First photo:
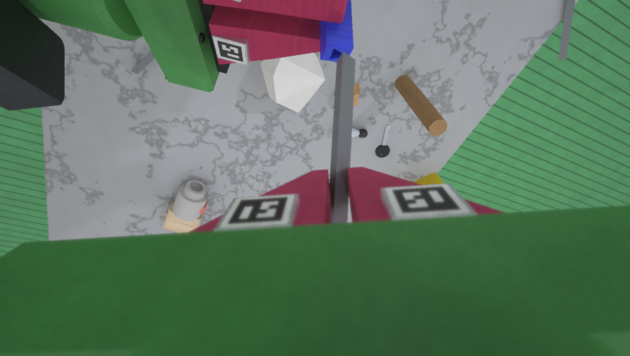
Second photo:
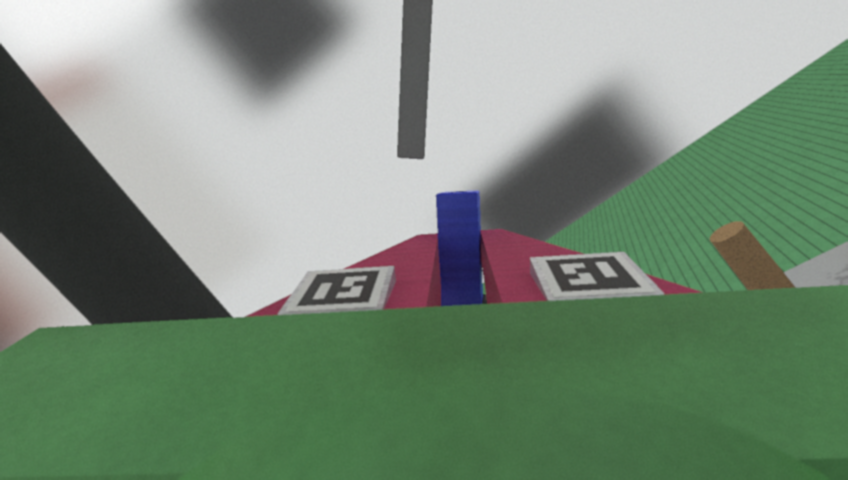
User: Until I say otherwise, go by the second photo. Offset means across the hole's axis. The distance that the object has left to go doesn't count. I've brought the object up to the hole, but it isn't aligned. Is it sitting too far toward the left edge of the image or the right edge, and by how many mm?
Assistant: The left edge, 12 mm

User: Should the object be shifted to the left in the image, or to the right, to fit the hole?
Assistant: It should be shifted to the right.

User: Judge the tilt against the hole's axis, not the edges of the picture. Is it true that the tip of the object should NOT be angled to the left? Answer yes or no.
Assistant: yes

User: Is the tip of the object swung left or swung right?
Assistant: It's swung left.

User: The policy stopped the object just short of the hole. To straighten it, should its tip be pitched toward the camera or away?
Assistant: Its tip should be pitched toward the camera.

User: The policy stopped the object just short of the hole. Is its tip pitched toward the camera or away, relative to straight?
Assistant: Its tip is pitched away from the camera.

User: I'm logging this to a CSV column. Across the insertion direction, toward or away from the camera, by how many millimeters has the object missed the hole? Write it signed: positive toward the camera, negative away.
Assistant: -1

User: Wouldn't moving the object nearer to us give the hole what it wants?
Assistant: Yes
